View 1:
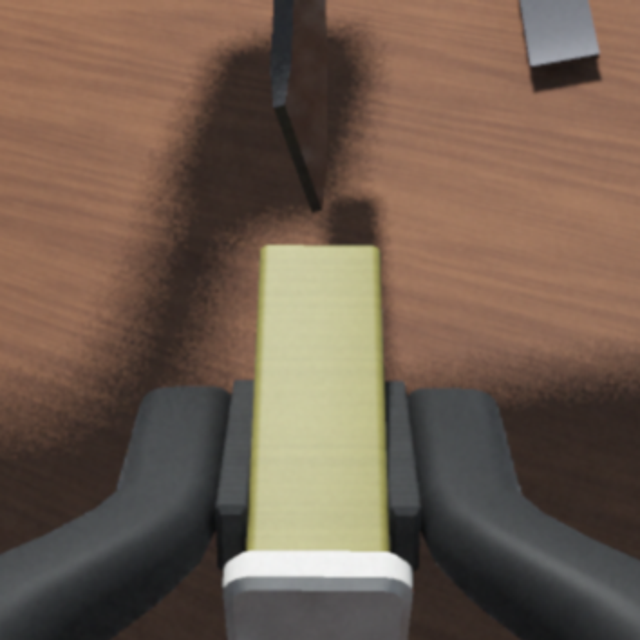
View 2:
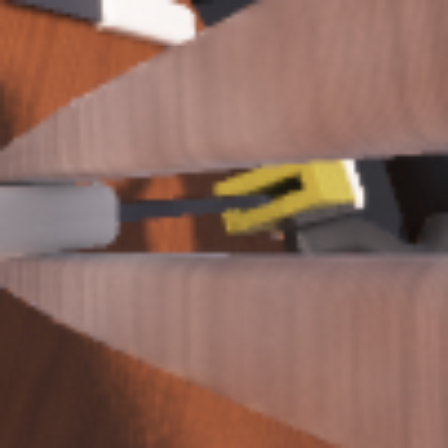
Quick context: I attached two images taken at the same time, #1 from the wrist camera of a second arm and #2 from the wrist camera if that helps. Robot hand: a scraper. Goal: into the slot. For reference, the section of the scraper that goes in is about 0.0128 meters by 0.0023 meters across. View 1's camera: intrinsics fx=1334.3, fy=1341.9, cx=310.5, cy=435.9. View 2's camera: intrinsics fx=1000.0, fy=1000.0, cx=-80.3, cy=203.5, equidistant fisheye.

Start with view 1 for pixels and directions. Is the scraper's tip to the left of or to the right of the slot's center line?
Left

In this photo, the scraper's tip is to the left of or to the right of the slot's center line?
Left

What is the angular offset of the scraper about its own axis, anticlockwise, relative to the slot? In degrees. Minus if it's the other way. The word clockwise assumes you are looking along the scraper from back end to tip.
-17

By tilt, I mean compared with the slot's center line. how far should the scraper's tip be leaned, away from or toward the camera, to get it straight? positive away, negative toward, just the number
+7°

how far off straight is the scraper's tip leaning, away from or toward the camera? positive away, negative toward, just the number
-7°

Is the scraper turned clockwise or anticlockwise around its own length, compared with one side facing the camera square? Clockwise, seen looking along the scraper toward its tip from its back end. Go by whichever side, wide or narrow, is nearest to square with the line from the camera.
Clockwise

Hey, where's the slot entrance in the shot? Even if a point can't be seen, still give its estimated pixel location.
(319, 329)

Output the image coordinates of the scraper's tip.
(298, 160)

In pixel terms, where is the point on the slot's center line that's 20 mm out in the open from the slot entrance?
(320, 179)

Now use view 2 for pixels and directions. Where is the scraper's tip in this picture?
(239, 201)

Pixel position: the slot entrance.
(267, 192)

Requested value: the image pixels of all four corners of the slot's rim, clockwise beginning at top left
(234, 196), (296, 173), (301, 189), (238, 211)

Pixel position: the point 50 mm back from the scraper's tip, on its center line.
(77, 214)

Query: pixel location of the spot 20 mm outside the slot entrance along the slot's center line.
(234, 191)

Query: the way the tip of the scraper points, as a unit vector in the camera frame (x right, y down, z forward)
[0.69, -0.04, 0.72]

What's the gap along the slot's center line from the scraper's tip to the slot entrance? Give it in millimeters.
22 mm

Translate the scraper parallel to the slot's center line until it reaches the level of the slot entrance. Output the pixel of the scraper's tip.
(274, 202)

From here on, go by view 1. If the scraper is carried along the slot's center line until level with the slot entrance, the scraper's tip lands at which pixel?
(295, 323)

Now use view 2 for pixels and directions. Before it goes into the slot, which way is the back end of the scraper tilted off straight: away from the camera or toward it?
The back end is tilted 6° away from the camera.
